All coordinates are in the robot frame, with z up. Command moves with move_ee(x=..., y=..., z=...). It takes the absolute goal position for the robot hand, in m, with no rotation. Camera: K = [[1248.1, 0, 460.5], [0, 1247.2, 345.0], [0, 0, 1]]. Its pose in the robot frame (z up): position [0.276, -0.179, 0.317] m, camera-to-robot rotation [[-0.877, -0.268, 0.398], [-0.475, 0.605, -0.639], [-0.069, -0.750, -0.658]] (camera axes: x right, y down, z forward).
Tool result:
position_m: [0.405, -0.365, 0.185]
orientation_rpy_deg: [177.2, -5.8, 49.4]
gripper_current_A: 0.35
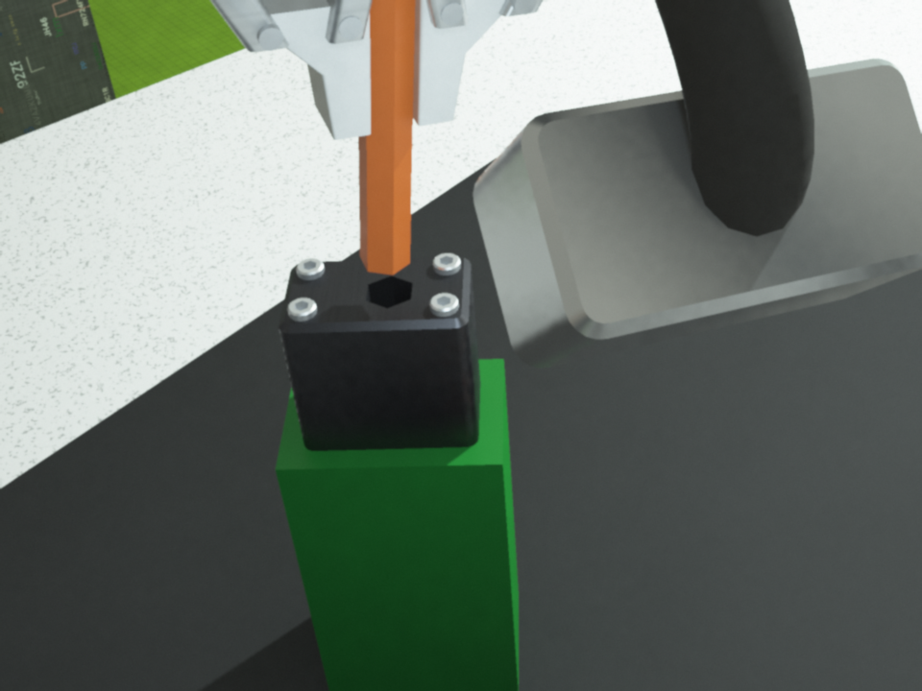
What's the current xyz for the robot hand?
[0.405, -0.365, 0.185]
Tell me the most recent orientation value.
[177.2, -5.8, 49.4]
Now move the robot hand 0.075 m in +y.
move_ee(x=0.405, y=-0.290, z=0.185)
